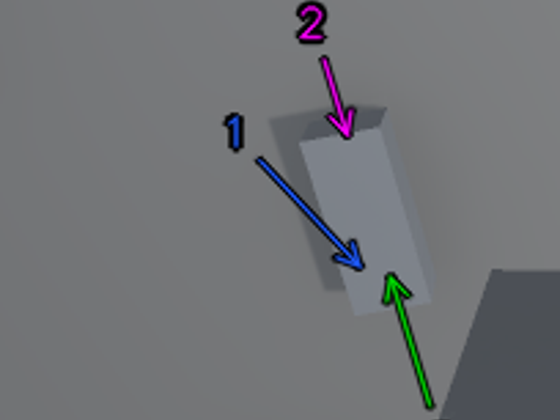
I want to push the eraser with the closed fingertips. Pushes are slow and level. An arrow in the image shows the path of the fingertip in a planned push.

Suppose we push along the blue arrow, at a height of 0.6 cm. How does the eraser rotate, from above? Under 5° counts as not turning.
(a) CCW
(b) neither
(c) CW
a
